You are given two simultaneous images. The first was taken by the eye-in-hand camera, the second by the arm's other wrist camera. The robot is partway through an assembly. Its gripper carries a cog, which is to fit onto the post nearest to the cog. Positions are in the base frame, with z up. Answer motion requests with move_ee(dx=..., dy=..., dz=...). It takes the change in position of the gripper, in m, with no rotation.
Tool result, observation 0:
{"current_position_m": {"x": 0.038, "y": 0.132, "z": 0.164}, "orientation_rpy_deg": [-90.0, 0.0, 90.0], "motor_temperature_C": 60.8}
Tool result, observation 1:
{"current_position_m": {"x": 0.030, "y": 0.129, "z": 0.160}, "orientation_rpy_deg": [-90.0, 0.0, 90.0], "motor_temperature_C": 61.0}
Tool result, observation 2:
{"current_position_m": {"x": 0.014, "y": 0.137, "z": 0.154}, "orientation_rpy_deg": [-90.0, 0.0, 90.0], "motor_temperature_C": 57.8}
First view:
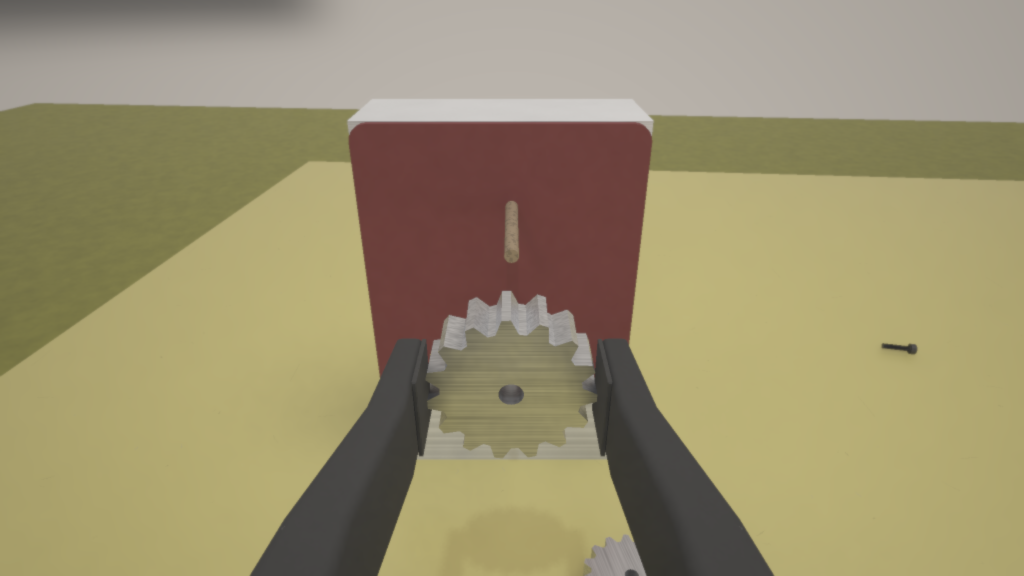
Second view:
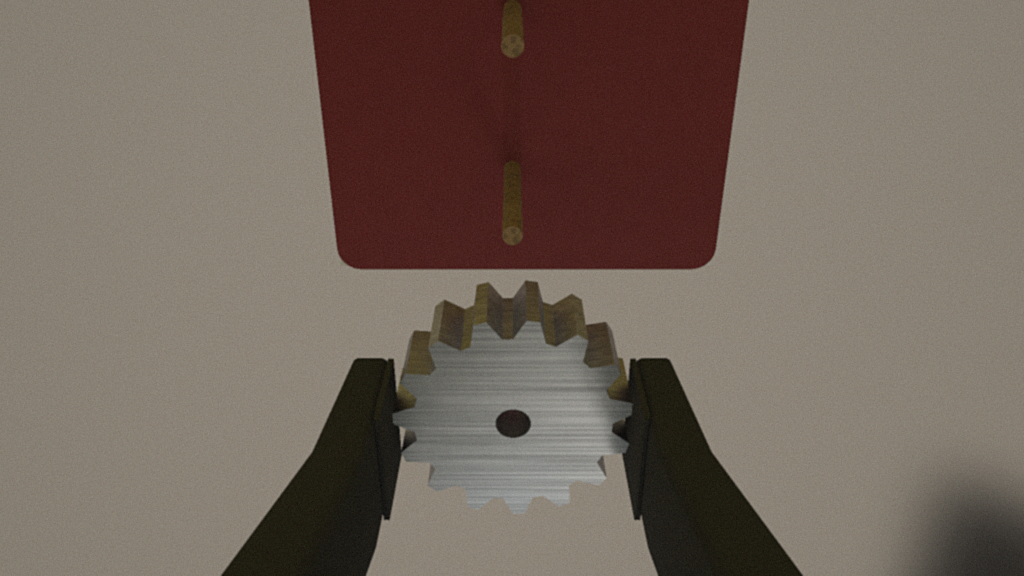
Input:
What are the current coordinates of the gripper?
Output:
{"x": 0.014, "y": 0.137, "z": 0.154}
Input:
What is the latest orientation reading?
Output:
[-90.0, 0.0, 90.0]
